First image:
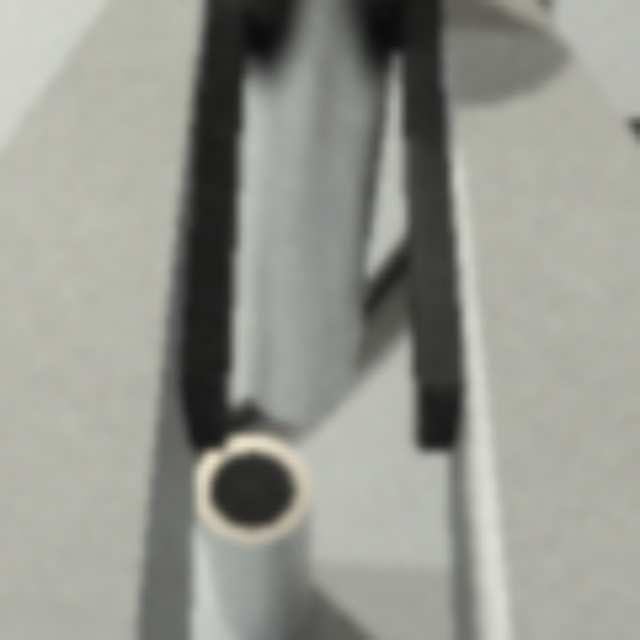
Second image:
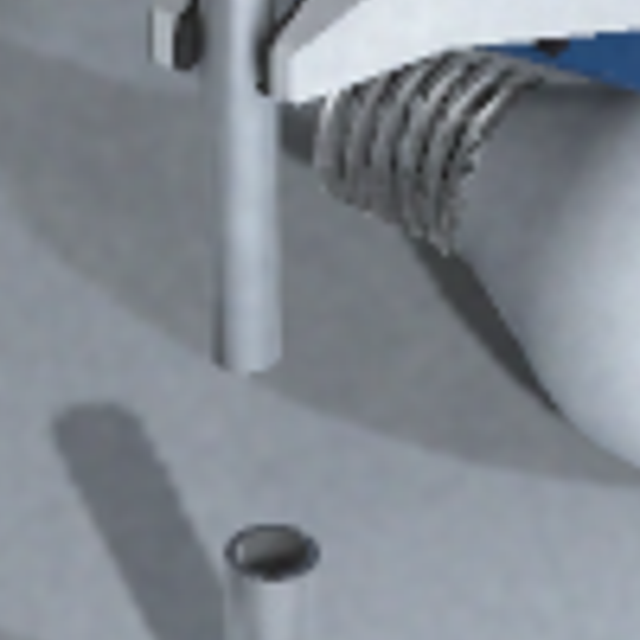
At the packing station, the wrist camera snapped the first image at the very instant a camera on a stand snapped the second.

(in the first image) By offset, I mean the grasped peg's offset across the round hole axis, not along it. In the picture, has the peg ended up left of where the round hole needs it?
No
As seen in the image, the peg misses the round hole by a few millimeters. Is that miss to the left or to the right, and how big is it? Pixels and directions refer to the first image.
To the right, 4.6 mm
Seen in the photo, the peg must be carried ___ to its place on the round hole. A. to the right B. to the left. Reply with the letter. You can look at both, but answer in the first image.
B
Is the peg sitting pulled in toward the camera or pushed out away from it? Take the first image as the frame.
Pulled in toward the camera, 1.8 mm.
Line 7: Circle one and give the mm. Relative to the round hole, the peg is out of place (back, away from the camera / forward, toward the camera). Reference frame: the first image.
Forward, toward the camera, 1.8 mm
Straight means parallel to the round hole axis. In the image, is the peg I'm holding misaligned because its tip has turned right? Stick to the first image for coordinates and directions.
No
